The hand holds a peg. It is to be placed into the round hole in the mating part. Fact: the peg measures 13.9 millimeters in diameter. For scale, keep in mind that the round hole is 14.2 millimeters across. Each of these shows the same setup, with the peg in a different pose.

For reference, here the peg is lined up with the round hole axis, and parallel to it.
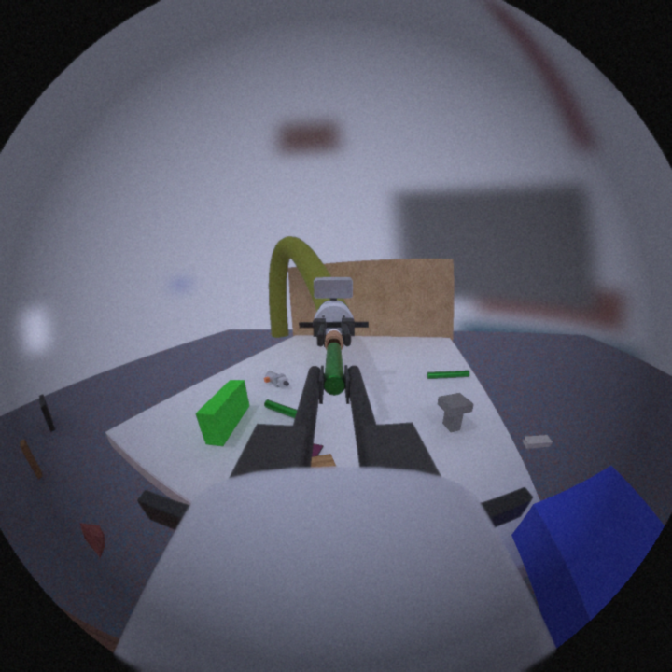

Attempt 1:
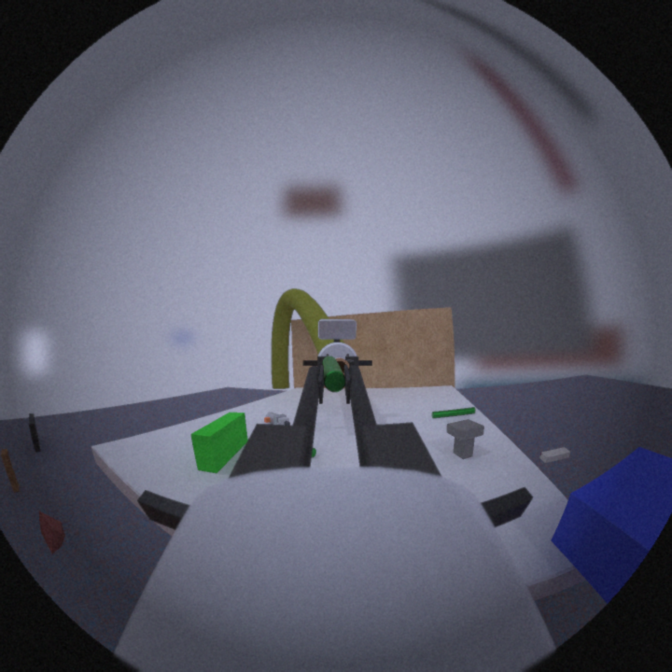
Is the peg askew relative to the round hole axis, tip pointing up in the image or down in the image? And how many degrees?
up, 5 deg

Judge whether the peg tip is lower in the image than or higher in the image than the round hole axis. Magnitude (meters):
higher, 0.0061 m

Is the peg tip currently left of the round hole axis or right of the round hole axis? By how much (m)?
left, 0.0109 m

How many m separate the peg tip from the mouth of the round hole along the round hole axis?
Hard to tell when looking along the axis: roughly 0.0010 to 0.0270 m. A side view would settle it.

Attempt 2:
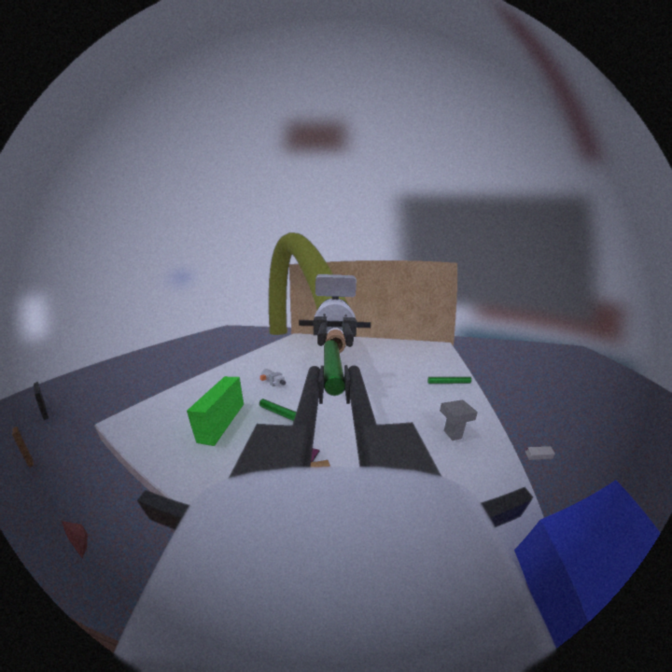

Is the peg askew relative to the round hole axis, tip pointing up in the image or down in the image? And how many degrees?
up, 2 deg

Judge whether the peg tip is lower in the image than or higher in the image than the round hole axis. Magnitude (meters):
lower, 0.0013 m

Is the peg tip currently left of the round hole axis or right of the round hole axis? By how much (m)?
left, 0.0047 m

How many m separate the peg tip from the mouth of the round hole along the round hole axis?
Hard to tell when looking along the axis: roughly 0.0000 to 0.0160 m. A side view would settle it.

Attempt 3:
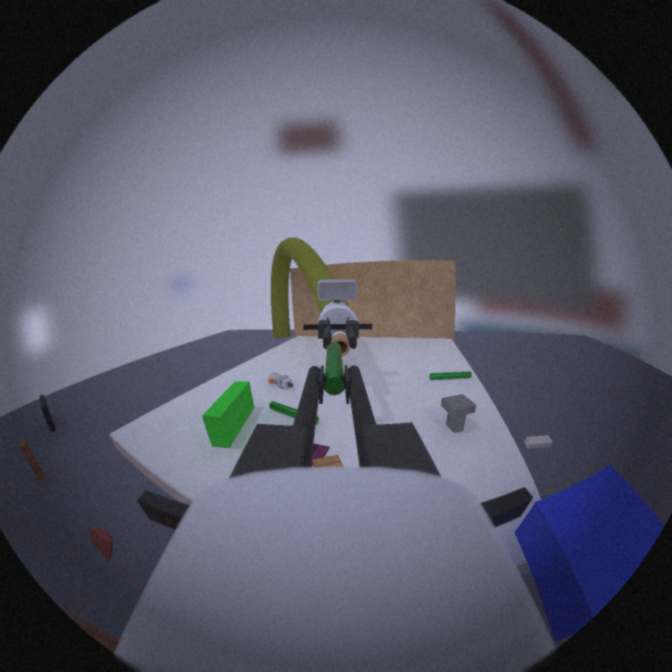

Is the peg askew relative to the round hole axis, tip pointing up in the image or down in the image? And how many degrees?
0 deg

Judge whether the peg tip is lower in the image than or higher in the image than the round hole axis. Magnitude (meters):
higher, 0.0037 m

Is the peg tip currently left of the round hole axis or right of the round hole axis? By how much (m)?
left, 0.0071 m

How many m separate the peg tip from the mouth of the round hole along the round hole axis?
Hard to tell when looking along the axis: roughly 0.0070 to 0.0340 m. A side view would settle it.

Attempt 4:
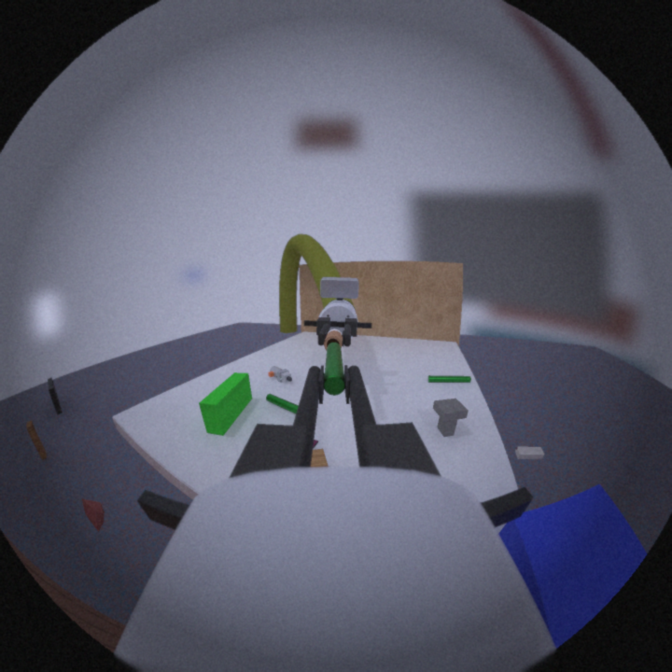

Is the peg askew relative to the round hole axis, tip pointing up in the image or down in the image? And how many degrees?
down, 1 deg

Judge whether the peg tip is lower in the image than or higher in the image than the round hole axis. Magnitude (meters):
higher, 0.0025 m

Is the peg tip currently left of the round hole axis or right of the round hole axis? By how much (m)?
right, 0.0026 m

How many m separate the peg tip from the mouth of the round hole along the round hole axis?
Hard to tell when looking along the axis: roughly 0.0140 to 0.0410 m. A side view would settle it.

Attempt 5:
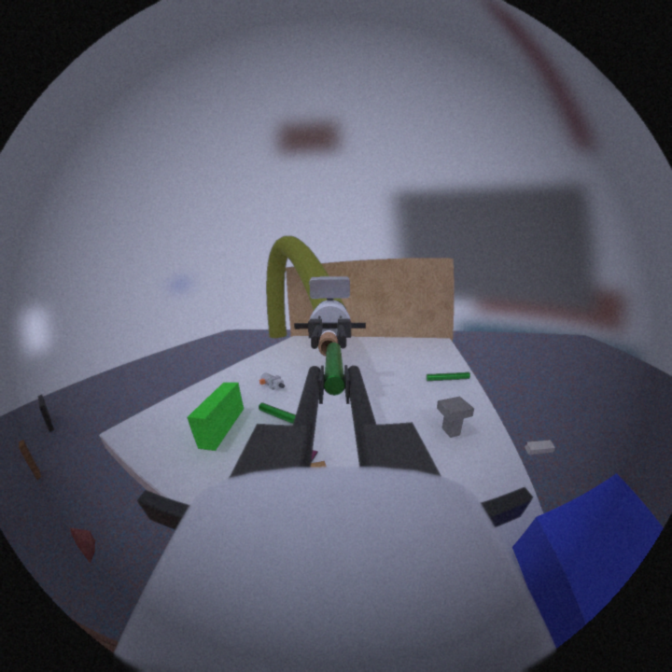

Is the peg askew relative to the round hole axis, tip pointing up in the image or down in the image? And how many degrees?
0 deg

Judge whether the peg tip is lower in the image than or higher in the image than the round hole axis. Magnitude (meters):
lower, 0.0004 m

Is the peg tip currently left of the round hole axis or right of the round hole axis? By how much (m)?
right, 0.0057 m

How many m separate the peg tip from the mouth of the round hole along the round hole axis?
Hard to tell when looking along the axis: roughly 0.0000 to 0.0190 m. A side view would settle it.

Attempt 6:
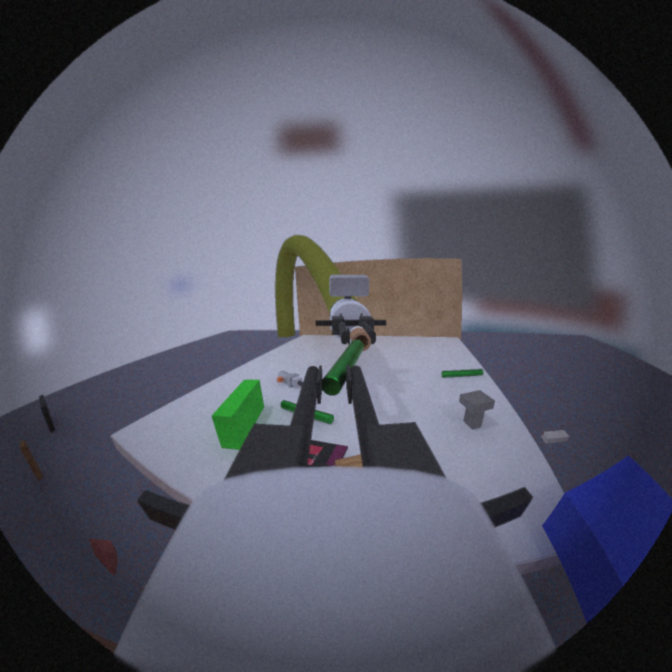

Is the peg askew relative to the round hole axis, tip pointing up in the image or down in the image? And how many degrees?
up, 3 deg

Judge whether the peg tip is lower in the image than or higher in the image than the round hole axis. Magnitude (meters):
lower, 0.0011 m

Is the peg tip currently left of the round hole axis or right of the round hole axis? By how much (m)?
left, 0.0059 m

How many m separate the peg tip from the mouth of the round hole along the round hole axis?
Hard to tell when looking along the axis: roughly 0.0010 to 0.0260 m. A side view would settle it.

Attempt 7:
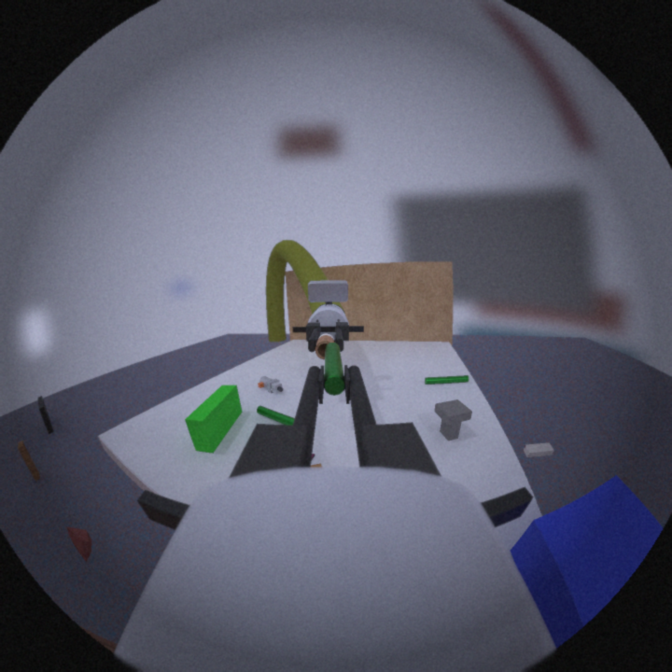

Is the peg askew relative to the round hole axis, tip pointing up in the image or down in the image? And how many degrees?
up, 1 deg

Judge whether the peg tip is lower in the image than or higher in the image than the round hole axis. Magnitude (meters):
higher, 0.0029 m

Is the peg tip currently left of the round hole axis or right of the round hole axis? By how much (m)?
right, 0.0077 m

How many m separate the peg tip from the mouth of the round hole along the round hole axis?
Hard to tell when looking along the axis: roughly 0.0000 to 0.0190 m. A side view would settle it.
